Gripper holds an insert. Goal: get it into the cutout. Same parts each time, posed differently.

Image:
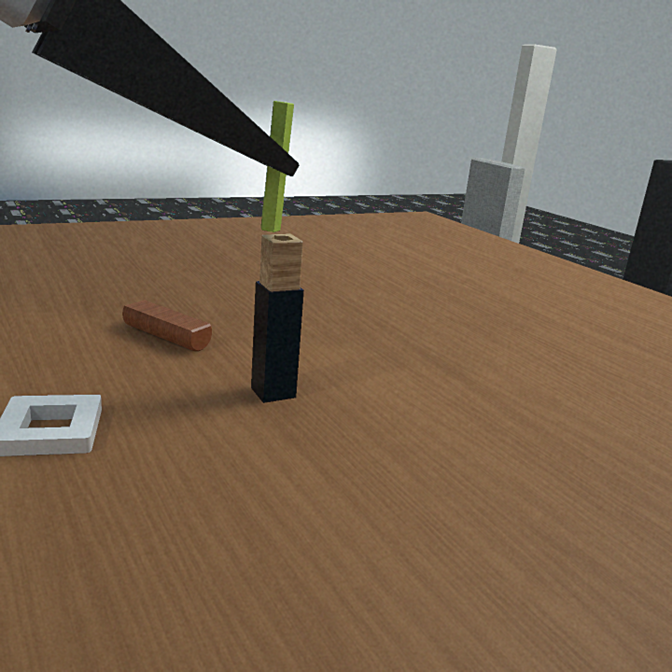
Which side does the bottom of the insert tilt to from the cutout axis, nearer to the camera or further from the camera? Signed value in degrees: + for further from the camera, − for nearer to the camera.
-1
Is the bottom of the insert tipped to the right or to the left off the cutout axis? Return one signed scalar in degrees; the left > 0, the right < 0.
3
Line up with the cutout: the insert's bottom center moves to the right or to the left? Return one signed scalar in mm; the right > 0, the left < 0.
7.0
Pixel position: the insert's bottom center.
(269, 229)

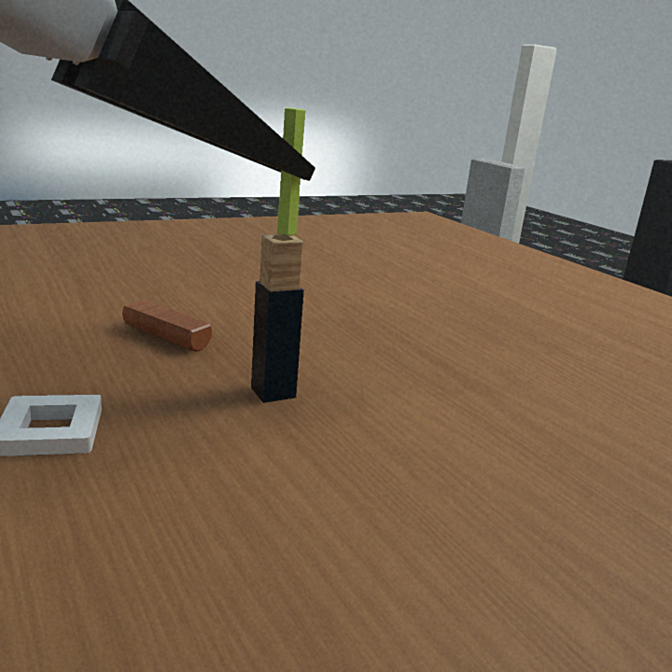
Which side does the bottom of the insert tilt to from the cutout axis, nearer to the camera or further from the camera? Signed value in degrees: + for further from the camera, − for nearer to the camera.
0
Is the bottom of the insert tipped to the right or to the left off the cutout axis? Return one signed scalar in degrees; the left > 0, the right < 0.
0
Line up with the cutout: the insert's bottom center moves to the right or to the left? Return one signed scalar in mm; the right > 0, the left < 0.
-2.1
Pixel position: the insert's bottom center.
(286, 233)

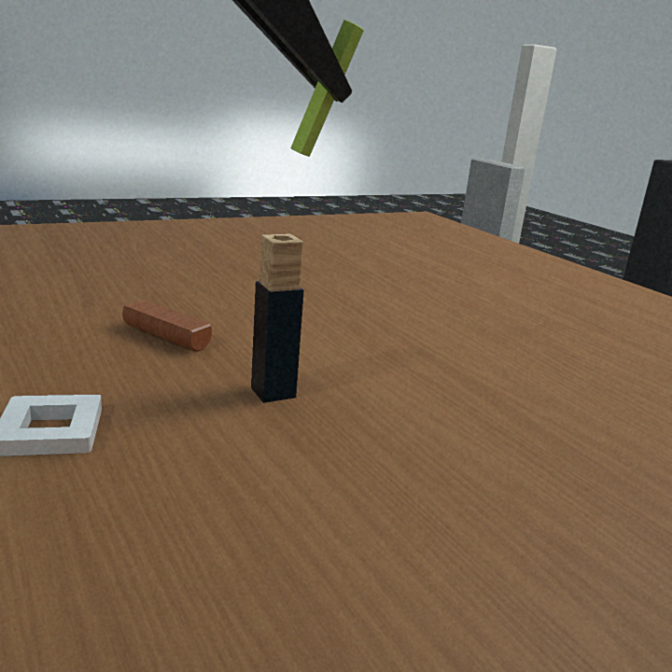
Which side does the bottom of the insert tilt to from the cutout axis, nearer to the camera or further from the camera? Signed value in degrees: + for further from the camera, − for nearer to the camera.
-1
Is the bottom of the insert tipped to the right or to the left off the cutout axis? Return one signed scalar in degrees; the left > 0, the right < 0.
20
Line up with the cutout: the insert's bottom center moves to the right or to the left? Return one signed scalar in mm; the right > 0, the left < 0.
-6.3
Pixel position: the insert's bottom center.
(299, 152)

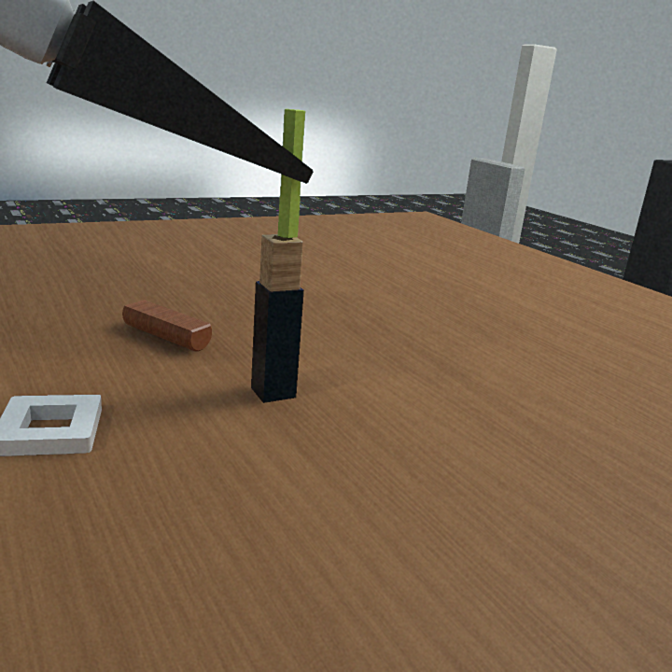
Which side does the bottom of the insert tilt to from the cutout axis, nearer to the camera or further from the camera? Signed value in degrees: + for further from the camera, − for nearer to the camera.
-2
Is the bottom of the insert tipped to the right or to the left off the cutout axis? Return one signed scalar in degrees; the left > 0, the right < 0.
0
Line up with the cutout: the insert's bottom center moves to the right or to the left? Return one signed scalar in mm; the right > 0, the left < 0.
-2.7
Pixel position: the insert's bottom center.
(287, 236)

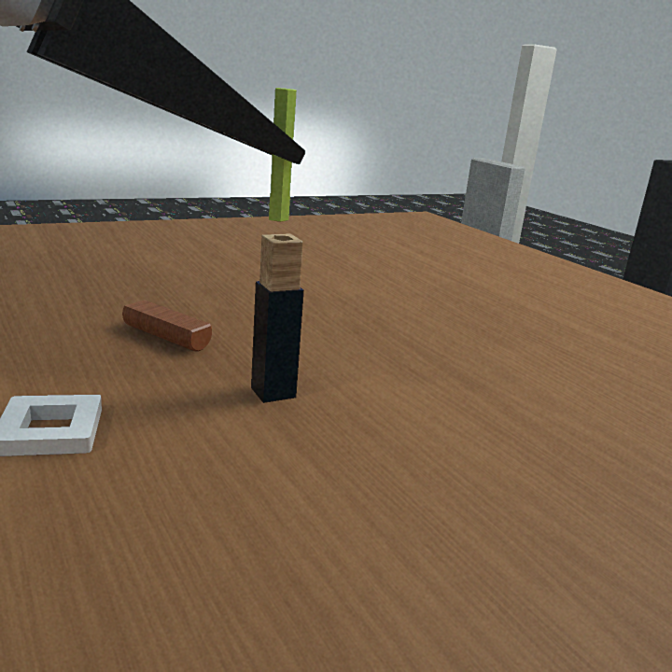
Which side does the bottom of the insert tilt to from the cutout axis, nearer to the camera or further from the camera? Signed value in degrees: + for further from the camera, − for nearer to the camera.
0
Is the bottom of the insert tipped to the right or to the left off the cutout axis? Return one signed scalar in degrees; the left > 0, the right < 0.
0
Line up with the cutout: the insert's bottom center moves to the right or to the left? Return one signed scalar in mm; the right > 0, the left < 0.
2.9
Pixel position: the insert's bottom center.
(277, 219)
